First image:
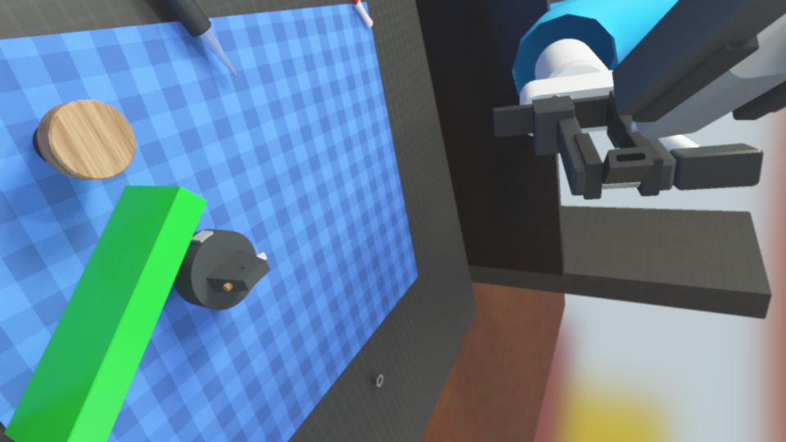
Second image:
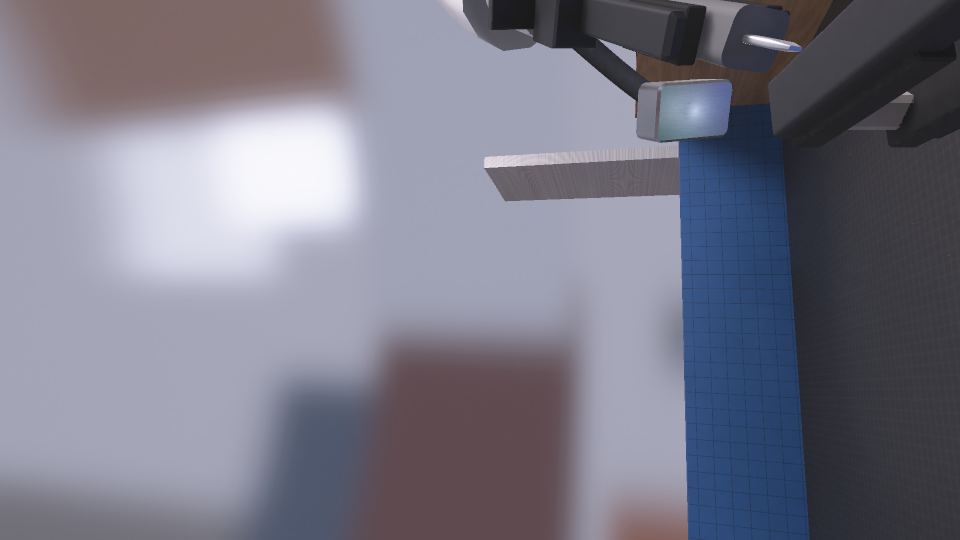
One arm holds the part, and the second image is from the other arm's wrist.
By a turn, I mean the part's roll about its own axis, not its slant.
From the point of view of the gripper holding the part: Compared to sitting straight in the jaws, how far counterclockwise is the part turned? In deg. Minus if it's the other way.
8

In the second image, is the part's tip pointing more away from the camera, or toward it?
Toward

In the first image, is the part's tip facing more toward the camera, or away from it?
Away
